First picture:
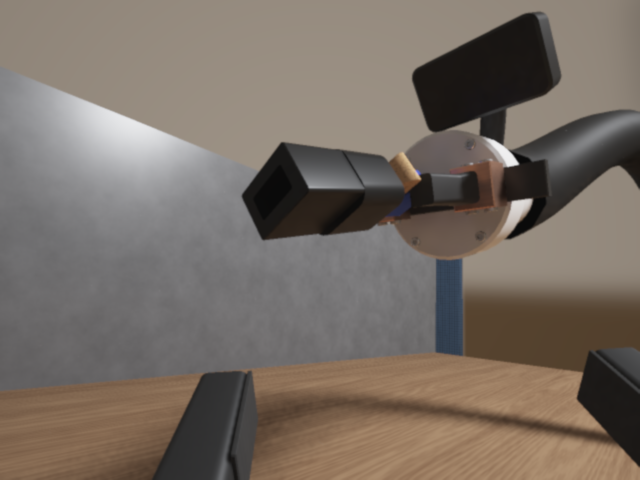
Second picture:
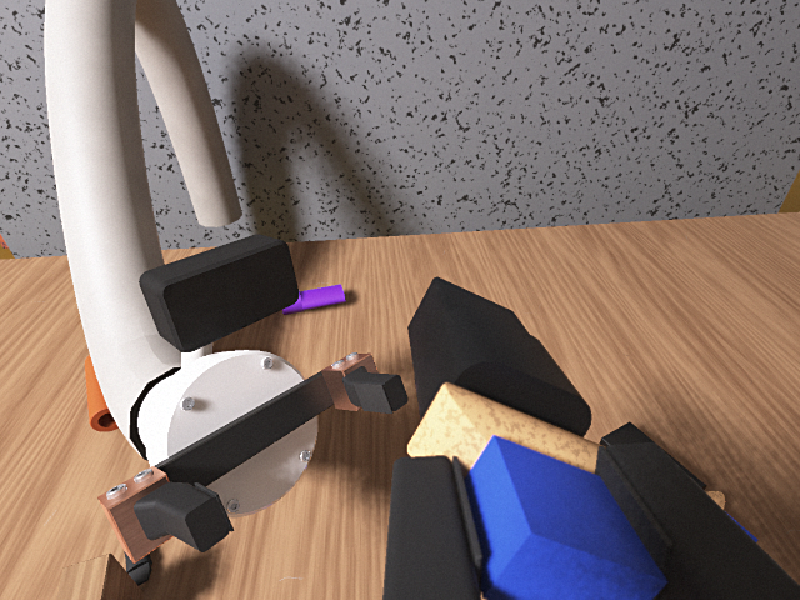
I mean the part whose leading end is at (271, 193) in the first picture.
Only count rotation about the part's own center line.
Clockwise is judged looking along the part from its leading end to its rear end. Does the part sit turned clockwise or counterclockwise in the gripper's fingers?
Counterclockwise

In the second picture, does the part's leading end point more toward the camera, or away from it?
Away
